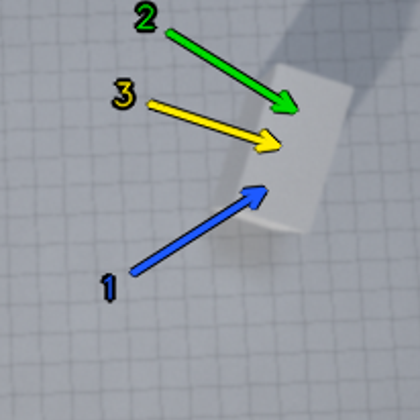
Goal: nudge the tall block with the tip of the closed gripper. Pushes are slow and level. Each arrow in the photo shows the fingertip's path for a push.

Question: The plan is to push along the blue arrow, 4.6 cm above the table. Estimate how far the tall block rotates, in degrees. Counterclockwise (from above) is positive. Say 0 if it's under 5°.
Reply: 17
